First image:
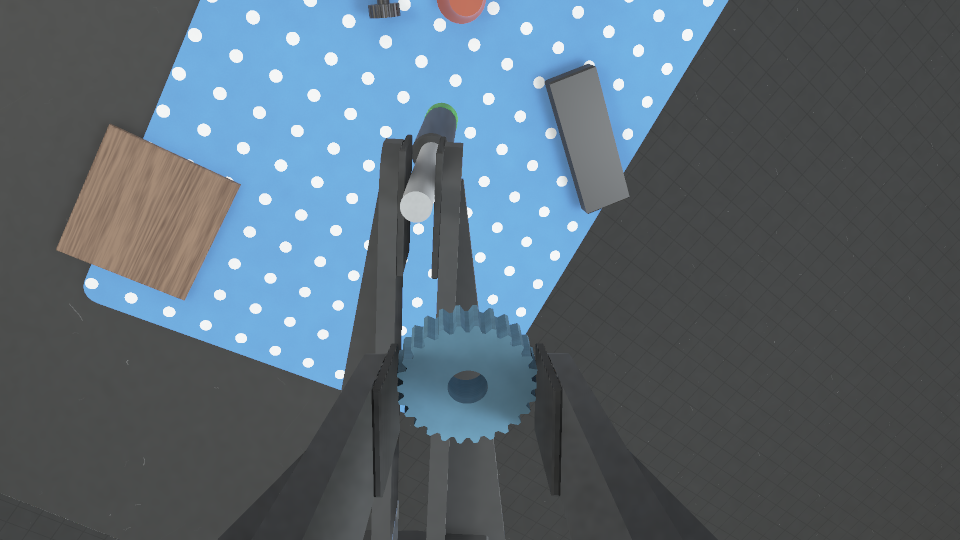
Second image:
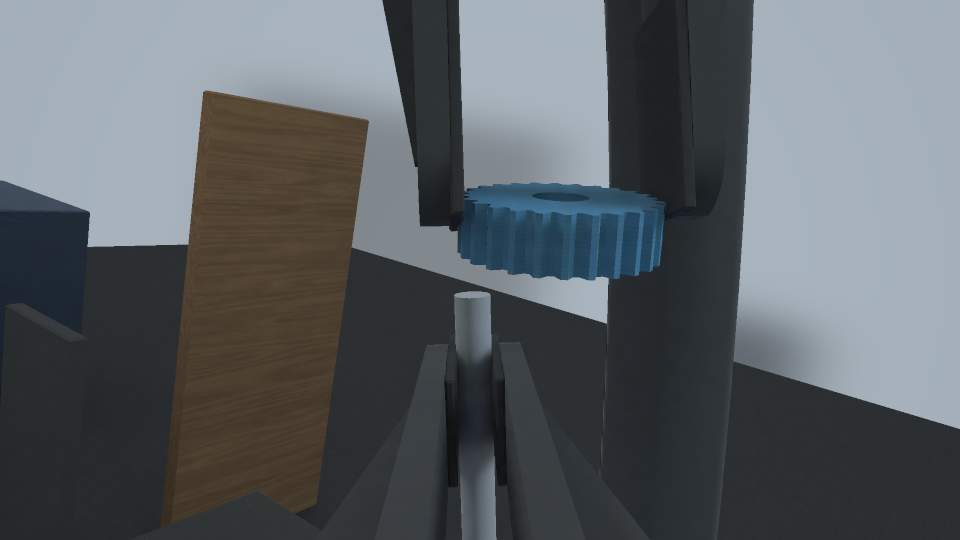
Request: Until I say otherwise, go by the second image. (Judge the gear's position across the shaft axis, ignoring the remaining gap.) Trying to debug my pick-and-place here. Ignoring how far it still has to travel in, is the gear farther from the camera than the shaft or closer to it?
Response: Closer
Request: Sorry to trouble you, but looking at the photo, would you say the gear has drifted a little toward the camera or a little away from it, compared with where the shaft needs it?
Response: toward
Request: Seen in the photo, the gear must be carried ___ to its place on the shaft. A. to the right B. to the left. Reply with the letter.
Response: B
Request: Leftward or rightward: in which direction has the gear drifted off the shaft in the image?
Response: Rightward
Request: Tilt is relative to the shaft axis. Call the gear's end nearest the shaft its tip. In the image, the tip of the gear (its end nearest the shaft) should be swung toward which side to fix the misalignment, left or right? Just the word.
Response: right
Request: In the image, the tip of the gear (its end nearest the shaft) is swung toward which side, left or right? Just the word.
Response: left
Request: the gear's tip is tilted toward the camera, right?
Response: no
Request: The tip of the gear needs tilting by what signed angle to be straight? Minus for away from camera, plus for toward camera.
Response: +5.9°
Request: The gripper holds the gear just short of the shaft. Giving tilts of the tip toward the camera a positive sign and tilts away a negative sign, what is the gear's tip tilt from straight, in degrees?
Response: -5.9°
